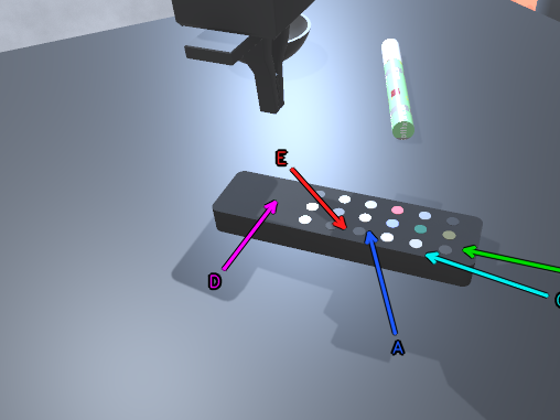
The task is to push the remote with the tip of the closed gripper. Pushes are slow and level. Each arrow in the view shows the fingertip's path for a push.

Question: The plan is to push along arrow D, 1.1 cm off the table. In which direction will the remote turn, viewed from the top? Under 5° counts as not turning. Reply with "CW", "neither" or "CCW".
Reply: CW
